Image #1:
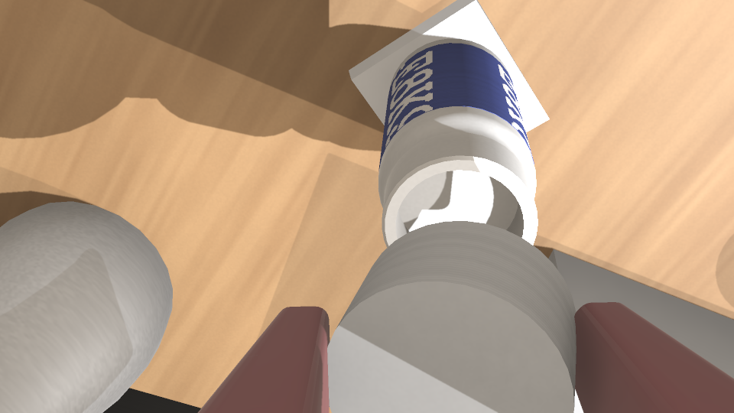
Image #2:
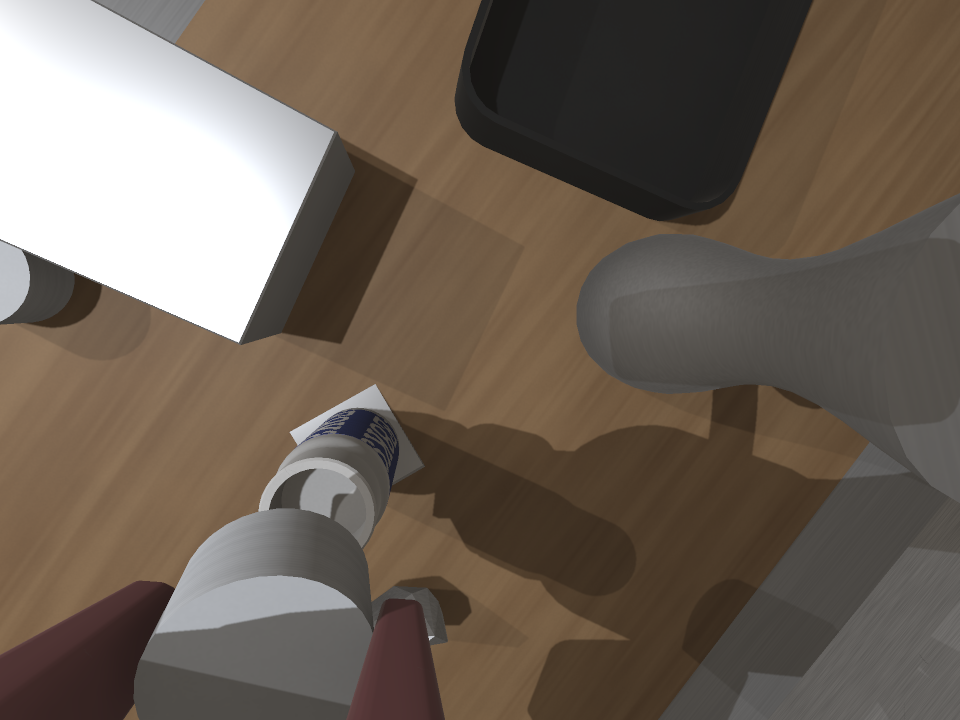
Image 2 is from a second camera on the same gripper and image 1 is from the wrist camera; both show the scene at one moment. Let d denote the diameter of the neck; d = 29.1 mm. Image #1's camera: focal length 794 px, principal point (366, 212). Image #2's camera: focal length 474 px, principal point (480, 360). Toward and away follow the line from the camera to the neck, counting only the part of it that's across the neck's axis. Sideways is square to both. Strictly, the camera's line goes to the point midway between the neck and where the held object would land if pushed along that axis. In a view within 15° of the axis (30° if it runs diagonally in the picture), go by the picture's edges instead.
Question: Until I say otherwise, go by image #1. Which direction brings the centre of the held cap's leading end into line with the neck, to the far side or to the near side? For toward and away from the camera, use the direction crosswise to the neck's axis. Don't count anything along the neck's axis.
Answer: far side
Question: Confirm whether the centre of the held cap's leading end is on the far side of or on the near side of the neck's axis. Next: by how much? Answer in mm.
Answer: near side, 1.7 mm
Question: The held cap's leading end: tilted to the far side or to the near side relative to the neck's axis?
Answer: far side
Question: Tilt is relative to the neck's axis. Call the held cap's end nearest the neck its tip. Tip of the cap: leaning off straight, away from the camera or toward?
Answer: Away
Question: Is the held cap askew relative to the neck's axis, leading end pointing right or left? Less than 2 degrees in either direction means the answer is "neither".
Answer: right
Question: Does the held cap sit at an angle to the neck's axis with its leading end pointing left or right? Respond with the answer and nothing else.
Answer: right
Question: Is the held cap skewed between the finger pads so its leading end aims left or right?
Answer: right
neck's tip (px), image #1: (459, 227)
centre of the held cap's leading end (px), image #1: (465, 319)
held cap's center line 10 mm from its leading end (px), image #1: (455, 354)
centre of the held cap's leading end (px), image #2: (279, 588)
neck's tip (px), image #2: (317, 515)
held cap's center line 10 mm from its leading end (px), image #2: (272, 627)
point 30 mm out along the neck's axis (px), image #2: (280, 577)
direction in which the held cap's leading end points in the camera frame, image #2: [-0.28, -0.19, 0.94]
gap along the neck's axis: 30.8 mm
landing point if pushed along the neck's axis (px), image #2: (317, 521)
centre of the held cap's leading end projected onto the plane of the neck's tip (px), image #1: (459, 219)
